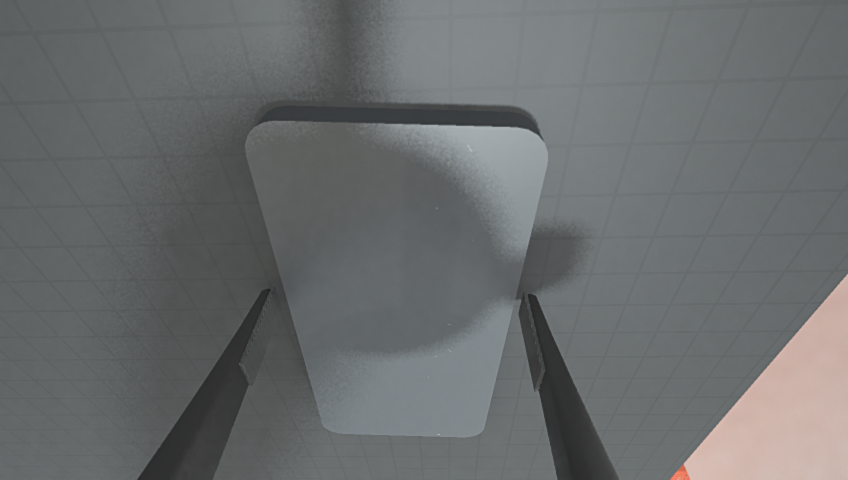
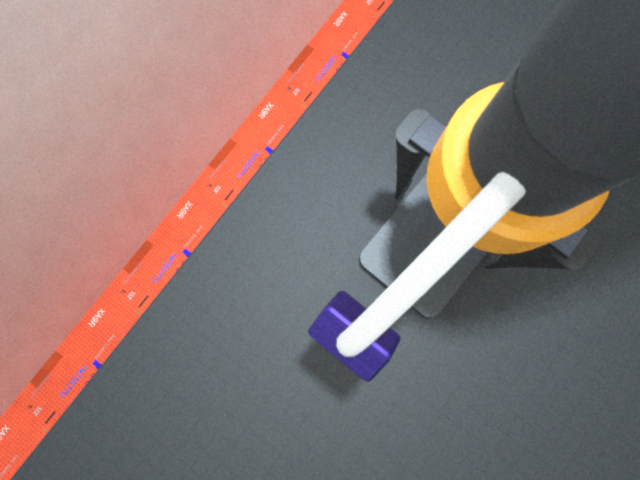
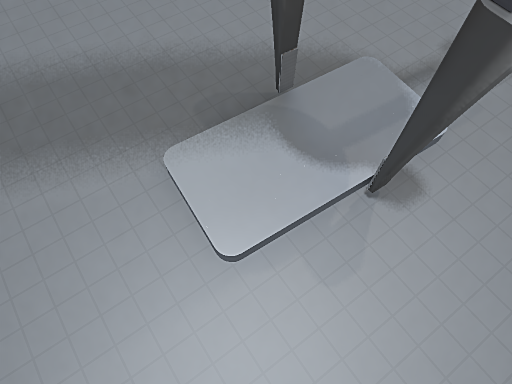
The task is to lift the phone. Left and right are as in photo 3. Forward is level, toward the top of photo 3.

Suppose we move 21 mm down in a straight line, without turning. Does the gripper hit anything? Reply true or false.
true
